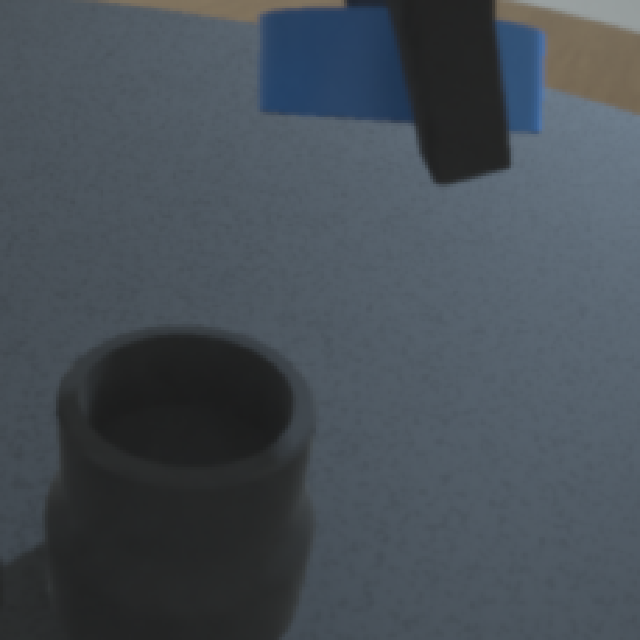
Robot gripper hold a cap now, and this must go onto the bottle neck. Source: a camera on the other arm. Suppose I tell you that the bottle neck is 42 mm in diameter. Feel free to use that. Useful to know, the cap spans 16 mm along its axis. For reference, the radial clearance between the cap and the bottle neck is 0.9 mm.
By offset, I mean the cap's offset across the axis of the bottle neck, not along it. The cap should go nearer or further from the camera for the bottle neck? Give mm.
Nearer, 29.7 mm.
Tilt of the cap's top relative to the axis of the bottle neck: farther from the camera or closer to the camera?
Farther
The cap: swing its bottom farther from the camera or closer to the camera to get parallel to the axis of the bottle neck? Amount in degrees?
Farther, 18 deg
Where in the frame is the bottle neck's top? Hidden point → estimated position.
(187,394)
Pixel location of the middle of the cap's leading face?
(399,119)
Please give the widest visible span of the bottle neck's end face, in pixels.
252 px
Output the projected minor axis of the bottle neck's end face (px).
155 px
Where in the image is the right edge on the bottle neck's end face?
(312,411)
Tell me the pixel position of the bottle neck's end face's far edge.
(206,326)
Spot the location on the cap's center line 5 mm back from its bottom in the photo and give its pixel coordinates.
(400,89)
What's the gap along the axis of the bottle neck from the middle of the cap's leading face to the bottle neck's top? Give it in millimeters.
38.4 mm
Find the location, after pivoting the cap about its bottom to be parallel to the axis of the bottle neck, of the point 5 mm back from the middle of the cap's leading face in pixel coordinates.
(403,90)
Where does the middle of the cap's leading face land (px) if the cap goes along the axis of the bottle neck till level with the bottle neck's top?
(371,319)
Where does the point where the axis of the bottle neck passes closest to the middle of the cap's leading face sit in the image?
(197,168)
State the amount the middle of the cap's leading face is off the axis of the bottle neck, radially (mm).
41.9 mm
